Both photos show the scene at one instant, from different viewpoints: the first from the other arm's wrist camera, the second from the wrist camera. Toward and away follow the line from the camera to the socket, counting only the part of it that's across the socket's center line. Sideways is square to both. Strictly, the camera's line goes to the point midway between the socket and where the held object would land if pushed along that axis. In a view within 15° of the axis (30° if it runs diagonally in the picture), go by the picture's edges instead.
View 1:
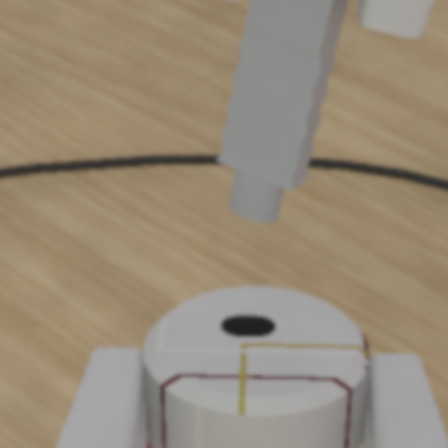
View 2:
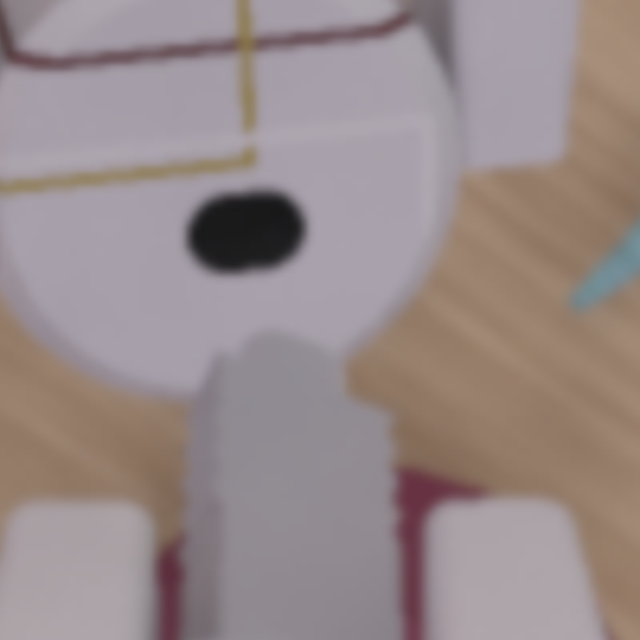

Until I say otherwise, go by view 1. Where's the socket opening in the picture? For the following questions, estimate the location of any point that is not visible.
(248, 326)

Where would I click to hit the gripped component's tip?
(253, 211)

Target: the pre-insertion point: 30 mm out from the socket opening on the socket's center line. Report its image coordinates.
(251, 142)

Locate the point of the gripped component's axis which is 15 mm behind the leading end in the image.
(274, 115)

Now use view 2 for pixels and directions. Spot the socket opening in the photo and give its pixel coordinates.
(246, 232)

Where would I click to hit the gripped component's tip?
(289, 370)

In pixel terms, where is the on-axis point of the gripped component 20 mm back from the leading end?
(290, 520)

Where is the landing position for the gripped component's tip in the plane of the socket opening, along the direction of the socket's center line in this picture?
(241, 256)

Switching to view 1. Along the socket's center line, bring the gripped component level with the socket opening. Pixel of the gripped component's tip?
(251, 320)

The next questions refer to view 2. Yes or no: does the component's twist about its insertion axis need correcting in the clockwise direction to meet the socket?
No

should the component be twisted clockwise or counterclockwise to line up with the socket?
counterclockwise

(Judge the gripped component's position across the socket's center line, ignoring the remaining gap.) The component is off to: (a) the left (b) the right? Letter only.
a

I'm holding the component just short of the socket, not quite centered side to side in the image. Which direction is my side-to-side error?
Leftward.

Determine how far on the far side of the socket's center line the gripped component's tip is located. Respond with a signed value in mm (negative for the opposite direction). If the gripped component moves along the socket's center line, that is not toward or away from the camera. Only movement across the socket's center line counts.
1.5

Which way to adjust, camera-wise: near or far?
Near.

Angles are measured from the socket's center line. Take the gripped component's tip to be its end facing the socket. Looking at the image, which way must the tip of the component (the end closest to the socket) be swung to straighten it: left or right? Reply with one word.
left
